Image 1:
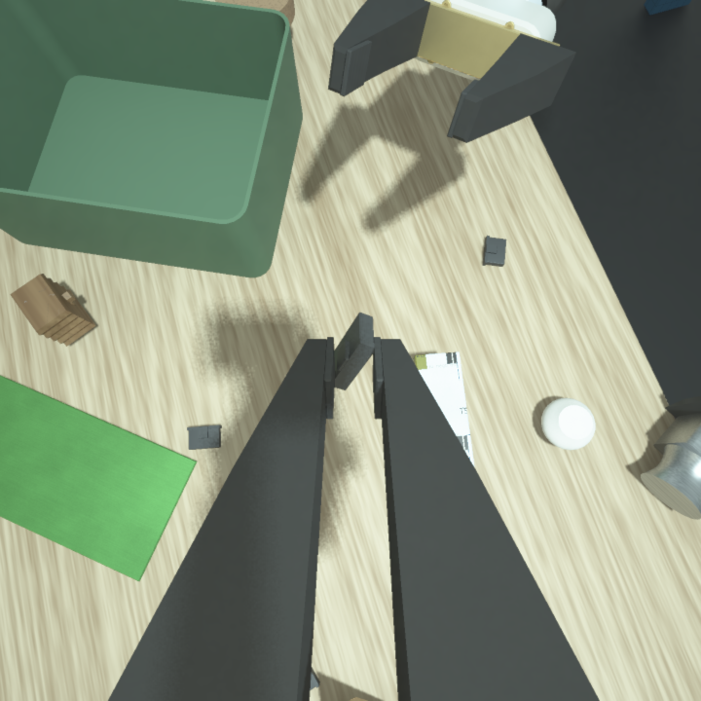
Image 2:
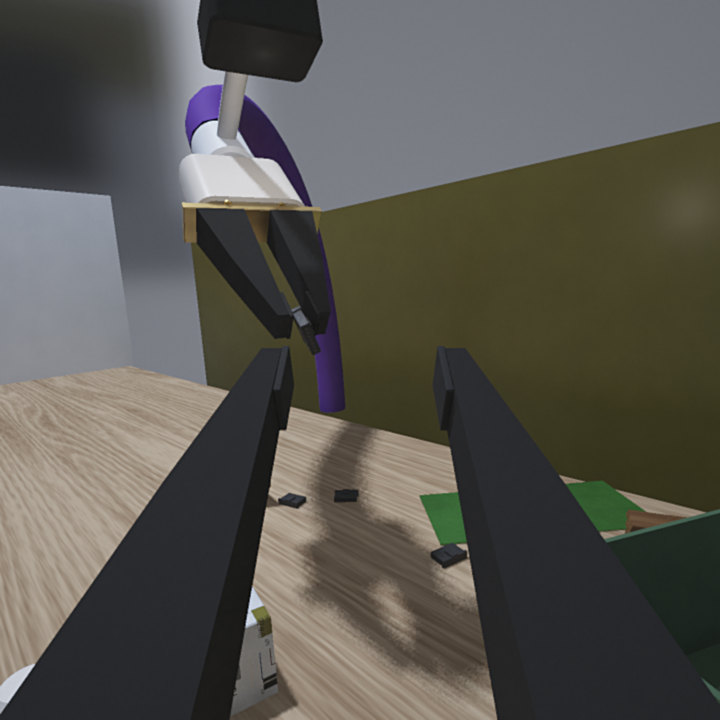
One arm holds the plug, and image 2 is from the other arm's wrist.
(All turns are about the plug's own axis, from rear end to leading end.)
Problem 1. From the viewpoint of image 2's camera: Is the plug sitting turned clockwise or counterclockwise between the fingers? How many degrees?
26° counterclockwise
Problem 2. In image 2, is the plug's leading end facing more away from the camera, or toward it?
Toward
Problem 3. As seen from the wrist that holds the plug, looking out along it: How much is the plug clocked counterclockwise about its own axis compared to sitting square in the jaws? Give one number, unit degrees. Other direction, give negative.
-26
